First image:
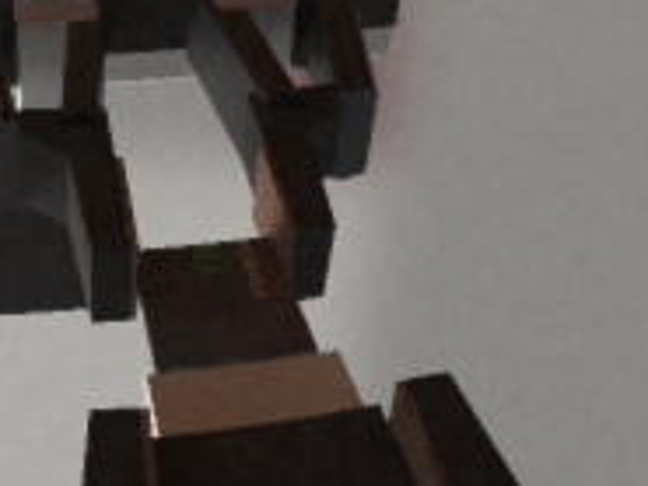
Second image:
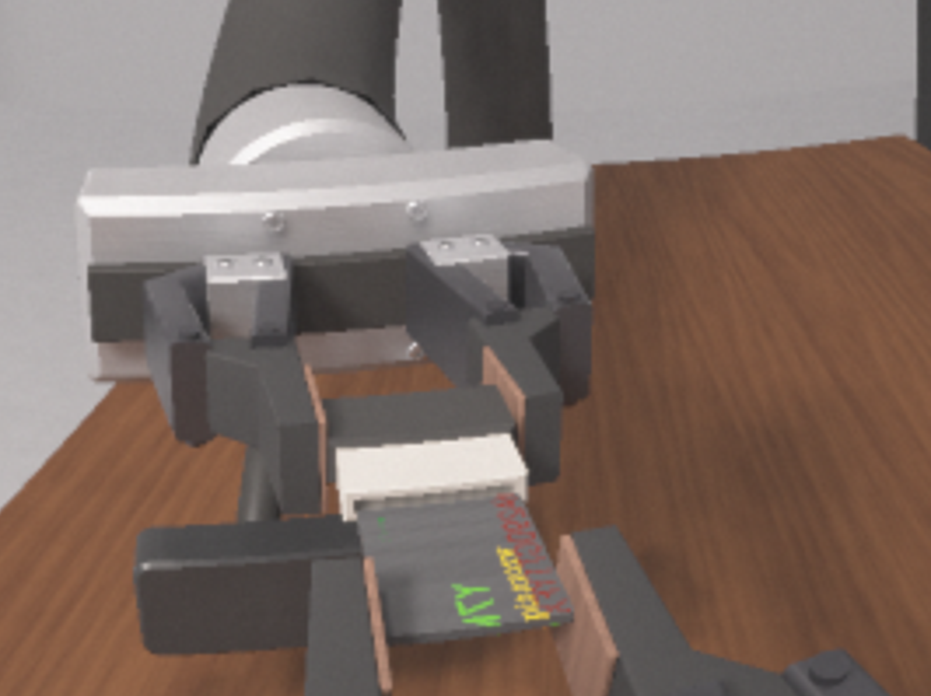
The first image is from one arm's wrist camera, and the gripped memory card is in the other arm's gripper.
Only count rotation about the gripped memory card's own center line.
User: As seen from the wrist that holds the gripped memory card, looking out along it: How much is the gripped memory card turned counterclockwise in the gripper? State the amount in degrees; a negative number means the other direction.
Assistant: 0

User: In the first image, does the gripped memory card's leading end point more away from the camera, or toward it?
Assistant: toward

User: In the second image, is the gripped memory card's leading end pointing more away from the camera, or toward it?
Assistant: away
